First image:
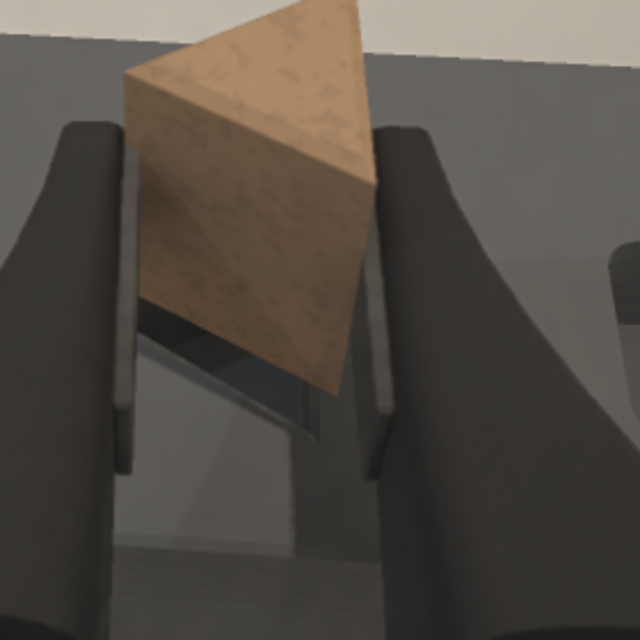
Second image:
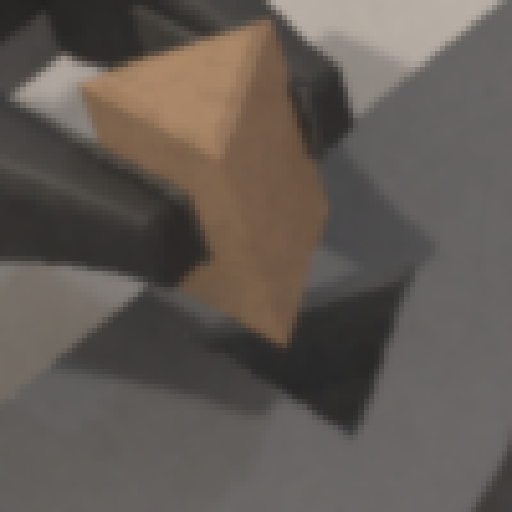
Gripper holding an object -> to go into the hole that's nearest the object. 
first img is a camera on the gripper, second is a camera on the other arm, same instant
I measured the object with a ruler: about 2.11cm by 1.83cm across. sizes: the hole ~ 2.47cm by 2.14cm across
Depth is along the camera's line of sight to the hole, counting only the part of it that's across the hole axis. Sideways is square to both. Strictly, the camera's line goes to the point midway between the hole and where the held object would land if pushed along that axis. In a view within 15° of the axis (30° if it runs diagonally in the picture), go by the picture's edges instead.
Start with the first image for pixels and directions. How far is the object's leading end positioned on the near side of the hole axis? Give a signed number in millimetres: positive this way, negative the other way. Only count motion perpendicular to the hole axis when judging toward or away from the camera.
5.2
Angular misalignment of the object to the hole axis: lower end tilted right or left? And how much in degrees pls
0.0°
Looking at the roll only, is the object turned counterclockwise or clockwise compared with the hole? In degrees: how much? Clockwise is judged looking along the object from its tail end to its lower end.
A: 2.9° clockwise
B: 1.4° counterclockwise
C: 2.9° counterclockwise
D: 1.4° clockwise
C
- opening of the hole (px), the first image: (236, 309)
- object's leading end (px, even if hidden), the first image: (262, 299)
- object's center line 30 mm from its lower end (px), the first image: (284, 75)
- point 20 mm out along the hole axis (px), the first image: (246, 182)
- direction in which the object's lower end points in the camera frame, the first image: [0.00, 0.67, 0.74]
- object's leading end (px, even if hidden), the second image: (257, 280)
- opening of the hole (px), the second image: (321, 345)
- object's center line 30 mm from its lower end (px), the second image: (190, 87)
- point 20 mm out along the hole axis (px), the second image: (283, 227)
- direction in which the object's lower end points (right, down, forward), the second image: [0.04, 0.66, 0.75]
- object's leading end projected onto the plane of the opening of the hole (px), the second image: (276, 337)
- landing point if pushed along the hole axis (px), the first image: (256, 357)
